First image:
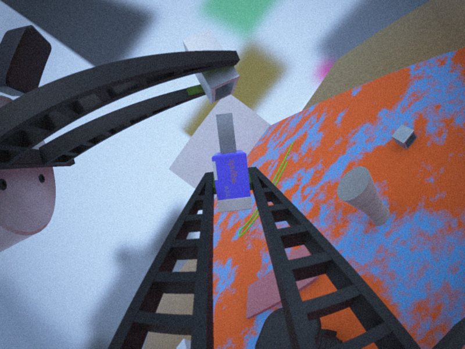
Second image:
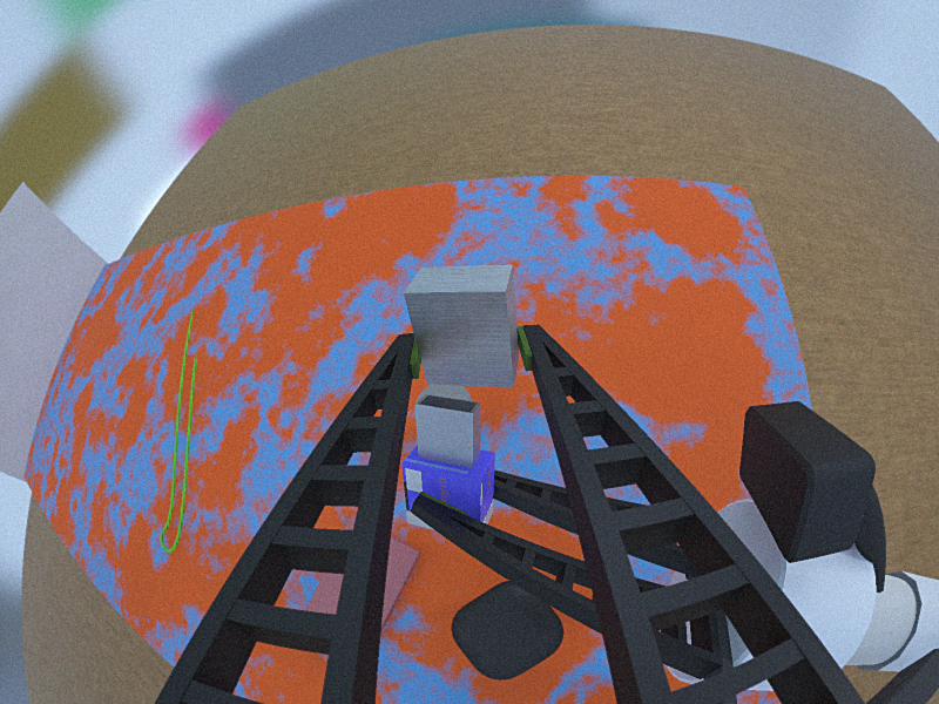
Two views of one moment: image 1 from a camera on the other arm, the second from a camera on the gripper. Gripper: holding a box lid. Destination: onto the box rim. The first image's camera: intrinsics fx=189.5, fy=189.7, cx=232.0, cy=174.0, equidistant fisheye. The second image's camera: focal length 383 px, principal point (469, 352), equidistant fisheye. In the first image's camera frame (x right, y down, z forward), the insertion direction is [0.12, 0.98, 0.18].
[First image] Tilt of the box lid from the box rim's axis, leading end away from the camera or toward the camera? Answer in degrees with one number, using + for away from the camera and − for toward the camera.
-1

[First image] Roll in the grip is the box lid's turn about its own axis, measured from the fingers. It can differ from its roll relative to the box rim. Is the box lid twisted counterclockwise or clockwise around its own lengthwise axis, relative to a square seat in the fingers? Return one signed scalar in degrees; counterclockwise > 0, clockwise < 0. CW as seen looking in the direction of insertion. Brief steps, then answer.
Across its leading end, its midline runs from (211, 97) to (236, 85)
Square in the fingers, that would run from (211, 96) to (235, 87)
So it's rolled about 14° clockwise
Final answer: -14

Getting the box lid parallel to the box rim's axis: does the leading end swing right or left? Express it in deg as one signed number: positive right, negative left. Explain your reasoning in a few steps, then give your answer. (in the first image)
Leading end at (223, 91)
20 mm back along its center line: (205, 59)
If it were straight, that would be at (219, 54)
The difference has a component of 14.7 px left
At about 2.04 px/mm, that's 14.7 / 2.04 = 7.2 mm
Its rear end leans asin(7.2 / 20) = 21° that way, so its leading end points right
Final answer: -21

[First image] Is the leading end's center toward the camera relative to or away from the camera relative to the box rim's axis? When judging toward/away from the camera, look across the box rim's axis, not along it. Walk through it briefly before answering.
The first image: leading end at (223, 91), box rim at (224, 116)
The second image: leading end at (474, 370), box rim at (448, 403)
Let g be the gap along the axis, d the offset away from the first image's camera, and s the offset to the right in the first image
s ≈ 1.3 mm
In the first image it looks 11.7 mm out along the axis: 0.99 g - 0.13 d = 11.7
In the second image it looks 7.4 mm across the axis (right is positive): -0.93 d + 0.38 s = 7.4
Solving: g = 10.8 mm, d = -7.4 mm
Final answer: Toward

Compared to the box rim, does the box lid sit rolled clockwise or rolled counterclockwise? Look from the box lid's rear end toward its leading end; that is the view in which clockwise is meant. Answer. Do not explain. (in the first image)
Counterclockwise

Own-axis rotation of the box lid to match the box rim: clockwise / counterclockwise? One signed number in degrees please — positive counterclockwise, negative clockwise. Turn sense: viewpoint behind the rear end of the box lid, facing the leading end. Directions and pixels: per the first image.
-5

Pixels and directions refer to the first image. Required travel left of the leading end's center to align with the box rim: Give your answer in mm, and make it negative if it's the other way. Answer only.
1.3

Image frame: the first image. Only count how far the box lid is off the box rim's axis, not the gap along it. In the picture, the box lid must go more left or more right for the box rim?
More left
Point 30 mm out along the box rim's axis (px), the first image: (217, 62)
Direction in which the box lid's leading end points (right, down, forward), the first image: [0.47, 0.87, 0.15]
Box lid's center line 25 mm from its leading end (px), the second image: (461, 292)
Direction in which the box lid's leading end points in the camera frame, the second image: [0.13, 0.79, 0.60]
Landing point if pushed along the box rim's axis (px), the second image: (473, 405)
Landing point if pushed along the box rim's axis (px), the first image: (226, 113)

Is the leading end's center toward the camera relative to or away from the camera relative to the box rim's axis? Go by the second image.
Toward

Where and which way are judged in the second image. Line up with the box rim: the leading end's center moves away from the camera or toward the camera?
Away
